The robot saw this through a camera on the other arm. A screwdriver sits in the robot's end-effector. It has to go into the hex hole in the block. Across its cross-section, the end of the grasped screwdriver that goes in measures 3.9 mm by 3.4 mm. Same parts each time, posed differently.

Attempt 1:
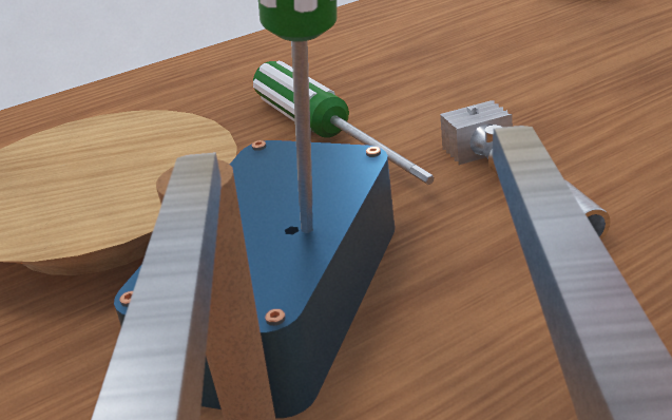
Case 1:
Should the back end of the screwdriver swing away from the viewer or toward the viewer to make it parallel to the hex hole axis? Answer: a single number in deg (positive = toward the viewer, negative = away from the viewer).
-12

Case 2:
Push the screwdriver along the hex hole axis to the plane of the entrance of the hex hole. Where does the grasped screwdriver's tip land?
(307, 231)

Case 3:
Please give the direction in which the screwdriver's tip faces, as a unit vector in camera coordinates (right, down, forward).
[-0.02, 0.77, 0.63]

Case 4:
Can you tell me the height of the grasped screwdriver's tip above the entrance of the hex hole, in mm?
0.7 mm

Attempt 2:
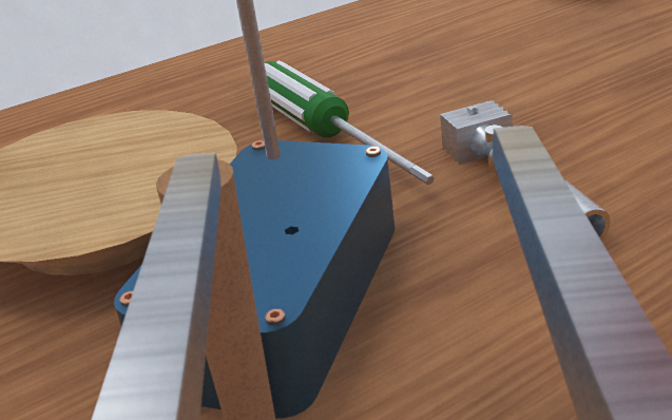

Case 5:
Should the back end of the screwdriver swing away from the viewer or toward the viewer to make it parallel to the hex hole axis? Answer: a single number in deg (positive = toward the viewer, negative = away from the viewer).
-8

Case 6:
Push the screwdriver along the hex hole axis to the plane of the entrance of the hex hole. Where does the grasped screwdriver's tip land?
(289, 244)

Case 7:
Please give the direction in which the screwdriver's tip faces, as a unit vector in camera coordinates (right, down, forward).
[0.08, 0.81, 0.59]

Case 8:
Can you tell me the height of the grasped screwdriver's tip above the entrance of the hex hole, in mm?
28.2 mm

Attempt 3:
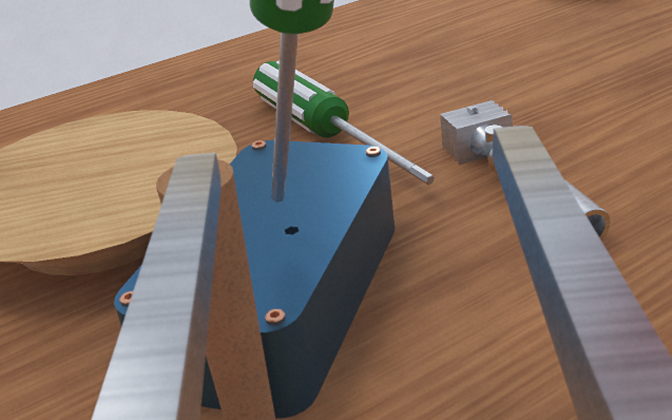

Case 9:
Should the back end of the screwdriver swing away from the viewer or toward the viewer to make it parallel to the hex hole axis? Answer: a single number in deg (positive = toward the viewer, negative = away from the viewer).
-24

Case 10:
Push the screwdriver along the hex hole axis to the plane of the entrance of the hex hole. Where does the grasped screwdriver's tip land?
(284, 234)

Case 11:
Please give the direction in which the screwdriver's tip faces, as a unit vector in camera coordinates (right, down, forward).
[-0.12, 0.64, 0.76]

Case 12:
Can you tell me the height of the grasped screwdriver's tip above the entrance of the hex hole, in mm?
12.3 mm

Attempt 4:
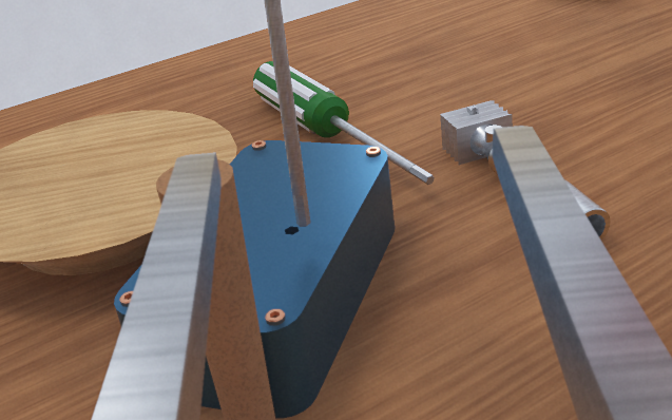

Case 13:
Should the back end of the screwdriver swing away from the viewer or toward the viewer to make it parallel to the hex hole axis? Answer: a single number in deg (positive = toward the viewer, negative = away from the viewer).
1

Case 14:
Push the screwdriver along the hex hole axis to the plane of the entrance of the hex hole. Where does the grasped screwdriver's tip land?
(307, 245)

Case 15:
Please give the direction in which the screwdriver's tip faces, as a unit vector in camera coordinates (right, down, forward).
[0.09, 0.89, 0.45]

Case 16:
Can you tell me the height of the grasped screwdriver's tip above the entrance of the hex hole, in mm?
7.1 mm

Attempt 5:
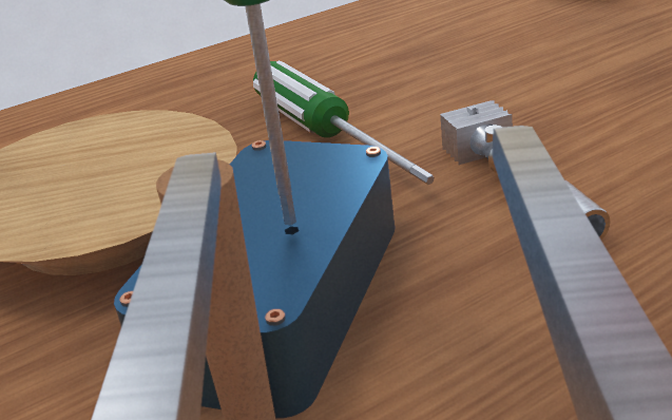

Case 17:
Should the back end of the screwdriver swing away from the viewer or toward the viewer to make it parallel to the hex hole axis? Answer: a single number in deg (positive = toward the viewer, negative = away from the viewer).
0

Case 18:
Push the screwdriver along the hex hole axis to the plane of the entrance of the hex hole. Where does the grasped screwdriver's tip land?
(291, 230)

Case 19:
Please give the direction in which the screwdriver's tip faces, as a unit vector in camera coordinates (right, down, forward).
[0.10, 0.88, 0.47]

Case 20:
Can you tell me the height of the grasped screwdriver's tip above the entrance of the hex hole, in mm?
2.8 mm

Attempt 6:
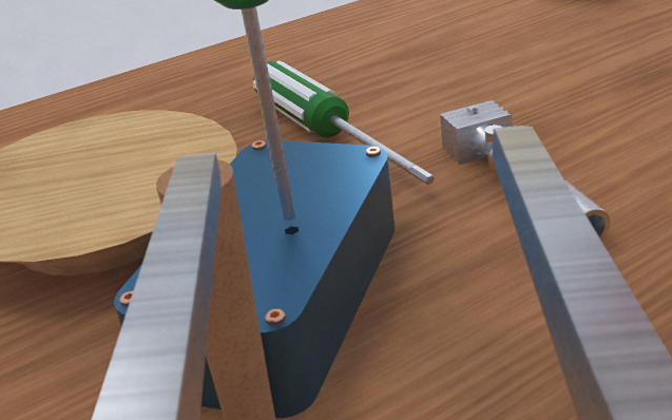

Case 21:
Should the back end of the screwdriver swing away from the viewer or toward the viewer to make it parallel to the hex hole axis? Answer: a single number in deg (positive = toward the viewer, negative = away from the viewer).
-2

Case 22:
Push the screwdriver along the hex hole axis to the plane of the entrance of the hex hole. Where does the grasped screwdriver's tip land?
(290, 223)

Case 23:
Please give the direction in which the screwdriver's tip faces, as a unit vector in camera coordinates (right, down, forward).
[0.11, 0.86, 0.50]

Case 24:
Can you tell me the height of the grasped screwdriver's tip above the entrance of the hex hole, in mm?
2.0 mm

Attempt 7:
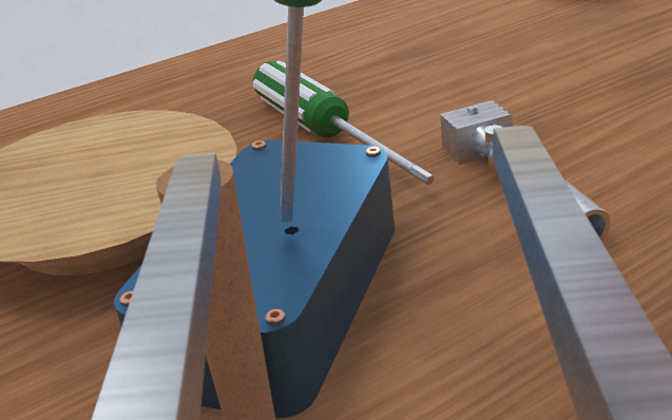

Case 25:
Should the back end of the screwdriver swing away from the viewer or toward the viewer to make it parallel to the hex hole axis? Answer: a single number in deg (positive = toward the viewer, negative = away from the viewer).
-5

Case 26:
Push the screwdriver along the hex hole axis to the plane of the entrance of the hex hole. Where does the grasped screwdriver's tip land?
(288, 230)

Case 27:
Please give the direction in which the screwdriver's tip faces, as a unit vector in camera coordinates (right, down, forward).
[-0.09, 0.86, 0.51]

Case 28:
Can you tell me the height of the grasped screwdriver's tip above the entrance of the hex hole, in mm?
3.9 mm

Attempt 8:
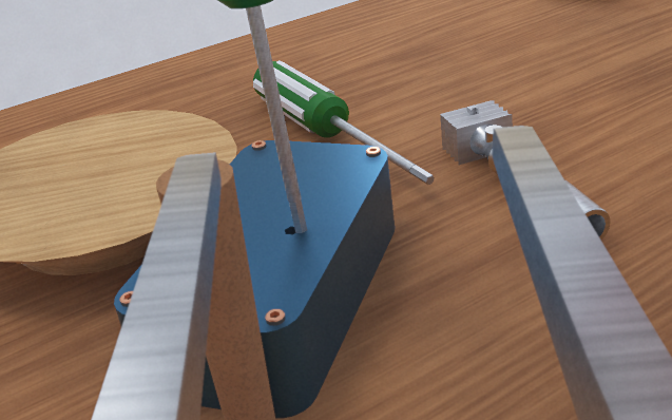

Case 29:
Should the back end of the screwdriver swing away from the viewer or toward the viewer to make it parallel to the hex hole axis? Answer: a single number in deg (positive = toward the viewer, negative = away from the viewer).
6

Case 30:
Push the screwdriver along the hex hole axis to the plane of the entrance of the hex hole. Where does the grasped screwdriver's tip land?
(301, 231)

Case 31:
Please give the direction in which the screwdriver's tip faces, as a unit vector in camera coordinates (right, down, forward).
[0.16, 0.92, 0.37]

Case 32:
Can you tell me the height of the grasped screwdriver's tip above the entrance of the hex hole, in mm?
0.3 mm
